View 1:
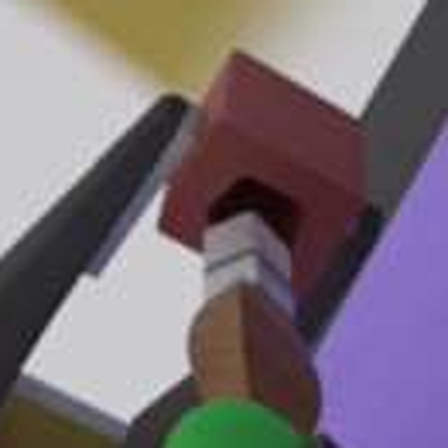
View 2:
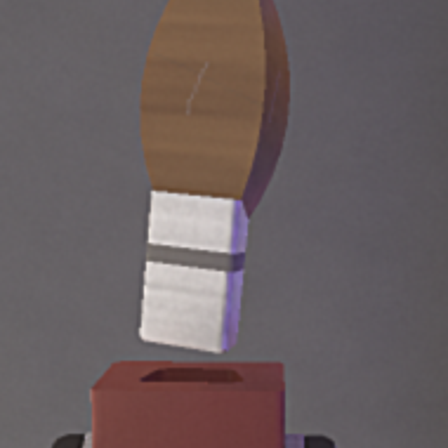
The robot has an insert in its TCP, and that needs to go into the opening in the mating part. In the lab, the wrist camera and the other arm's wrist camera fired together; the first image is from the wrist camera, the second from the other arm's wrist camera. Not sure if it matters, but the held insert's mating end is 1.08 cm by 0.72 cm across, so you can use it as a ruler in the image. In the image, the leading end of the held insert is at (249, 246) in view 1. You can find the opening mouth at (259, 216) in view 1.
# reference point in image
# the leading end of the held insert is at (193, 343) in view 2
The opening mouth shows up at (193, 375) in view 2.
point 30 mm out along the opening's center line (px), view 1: (243, 338)
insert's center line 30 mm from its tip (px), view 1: (256, 383)
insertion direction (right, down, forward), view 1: [0.05, -0.62, 0.79]
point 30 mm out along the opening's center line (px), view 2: (192, 115)
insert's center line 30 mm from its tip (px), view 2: (217, 77)
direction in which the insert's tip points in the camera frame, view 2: [-0.10, 0.99, 0.13]
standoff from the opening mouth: 4.2 mm
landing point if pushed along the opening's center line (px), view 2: (193, 379)
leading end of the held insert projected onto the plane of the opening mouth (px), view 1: (251, 231)
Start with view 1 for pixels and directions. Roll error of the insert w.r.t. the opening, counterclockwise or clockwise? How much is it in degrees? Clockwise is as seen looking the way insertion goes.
clockwise, 22°
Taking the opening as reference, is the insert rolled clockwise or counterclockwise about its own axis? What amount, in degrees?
clockwise, 22°
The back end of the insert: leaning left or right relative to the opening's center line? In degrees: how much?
right, 5°
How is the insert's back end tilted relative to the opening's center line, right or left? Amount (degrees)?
right, 5°
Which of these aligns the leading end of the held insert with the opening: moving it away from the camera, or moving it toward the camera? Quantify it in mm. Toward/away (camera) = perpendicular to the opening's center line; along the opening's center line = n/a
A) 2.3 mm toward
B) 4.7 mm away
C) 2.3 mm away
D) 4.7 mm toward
A
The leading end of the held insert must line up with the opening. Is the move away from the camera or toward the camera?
toward
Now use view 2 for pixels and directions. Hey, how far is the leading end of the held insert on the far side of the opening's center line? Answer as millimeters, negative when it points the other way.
-2.4
